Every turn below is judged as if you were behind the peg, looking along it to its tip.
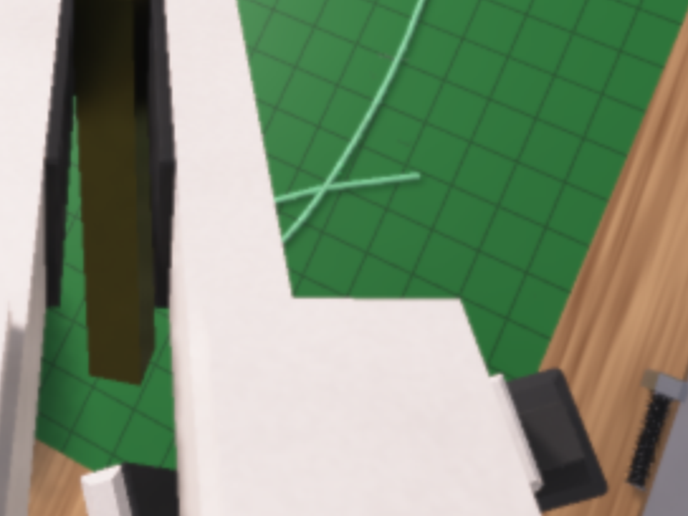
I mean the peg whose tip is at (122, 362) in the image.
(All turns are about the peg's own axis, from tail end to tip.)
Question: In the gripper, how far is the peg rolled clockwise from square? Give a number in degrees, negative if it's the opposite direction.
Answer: 17

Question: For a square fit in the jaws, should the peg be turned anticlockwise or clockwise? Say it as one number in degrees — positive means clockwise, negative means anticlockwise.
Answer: -17
